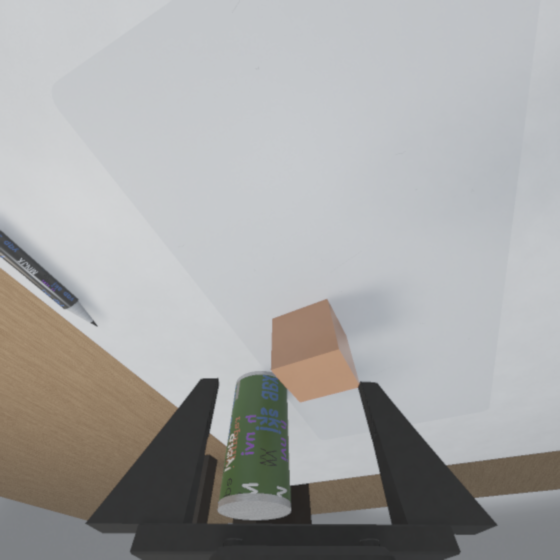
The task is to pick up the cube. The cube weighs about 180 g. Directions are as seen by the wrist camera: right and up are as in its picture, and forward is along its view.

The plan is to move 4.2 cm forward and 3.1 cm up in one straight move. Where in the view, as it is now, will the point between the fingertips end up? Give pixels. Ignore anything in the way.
(286, 305)

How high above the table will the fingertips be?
6.4 cm

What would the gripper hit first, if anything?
Nothing

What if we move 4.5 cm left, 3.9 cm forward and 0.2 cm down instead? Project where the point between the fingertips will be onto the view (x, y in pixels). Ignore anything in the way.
(213, 360)

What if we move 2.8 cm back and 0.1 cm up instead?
(292, 411)
